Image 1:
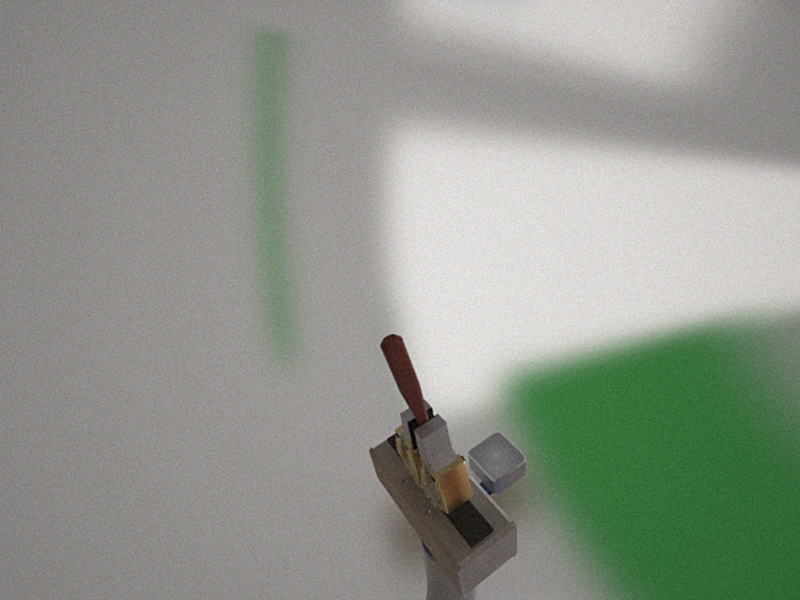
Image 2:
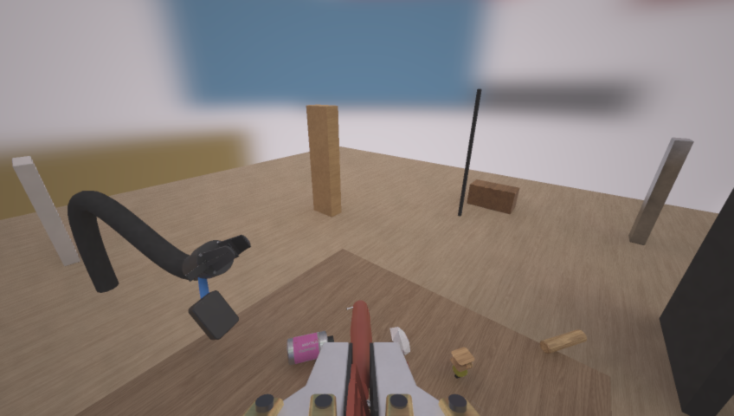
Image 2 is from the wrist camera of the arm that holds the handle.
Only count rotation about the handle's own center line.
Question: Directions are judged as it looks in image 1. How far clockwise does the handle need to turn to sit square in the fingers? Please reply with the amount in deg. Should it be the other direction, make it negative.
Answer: -17

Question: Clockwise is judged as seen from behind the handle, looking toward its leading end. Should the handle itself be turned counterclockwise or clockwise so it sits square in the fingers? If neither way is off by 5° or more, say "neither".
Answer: Clockwise

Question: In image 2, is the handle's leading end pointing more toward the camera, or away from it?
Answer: Away
